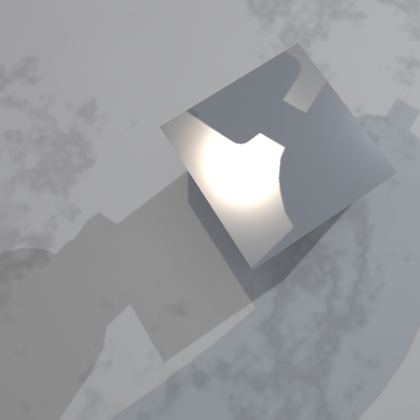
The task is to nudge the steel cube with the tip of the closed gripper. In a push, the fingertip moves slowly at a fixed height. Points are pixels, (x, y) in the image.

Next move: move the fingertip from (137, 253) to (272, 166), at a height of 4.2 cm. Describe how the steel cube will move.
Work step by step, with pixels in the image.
In the image, it goes mostly right.
The center of mass is at (272, 171). Projected to the push's height, it's at (273, 165).
The push's line passes through the center of mass.
Pushing right, through the center of mass, slides it with almost no turn.
Answer: It slides along with almost no turn.
